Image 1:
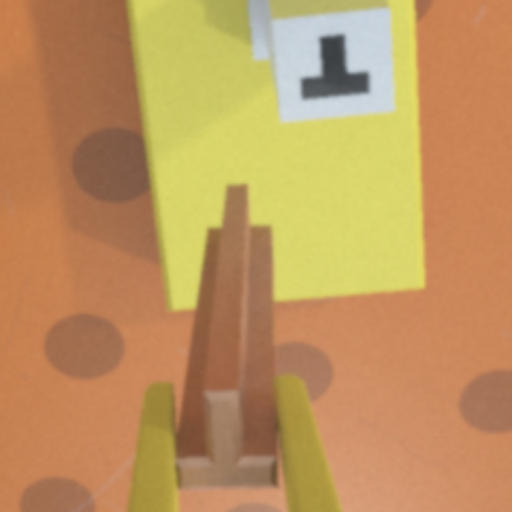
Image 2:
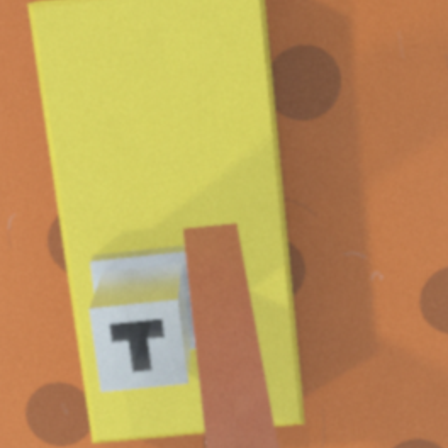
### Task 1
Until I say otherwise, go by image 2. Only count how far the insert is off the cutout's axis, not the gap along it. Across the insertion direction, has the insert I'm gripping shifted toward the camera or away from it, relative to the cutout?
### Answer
It has shifted toward the camera.

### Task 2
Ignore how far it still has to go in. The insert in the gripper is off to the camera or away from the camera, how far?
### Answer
To the camera, 20 mm.

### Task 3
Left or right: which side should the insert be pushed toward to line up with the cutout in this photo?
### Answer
left

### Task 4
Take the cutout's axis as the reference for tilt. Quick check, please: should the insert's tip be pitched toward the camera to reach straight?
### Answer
No

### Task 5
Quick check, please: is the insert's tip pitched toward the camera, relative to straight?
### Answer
Yes

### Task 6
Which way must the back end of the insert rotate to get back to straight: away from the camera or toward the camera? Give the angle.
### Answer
Toward the camera, 17.0°

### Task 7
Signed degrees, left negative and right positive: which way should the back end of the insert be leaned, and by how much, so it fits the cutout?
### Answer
-6.7°

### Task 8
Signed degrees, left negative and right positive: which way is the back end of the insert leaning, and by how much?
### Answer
+6.7°
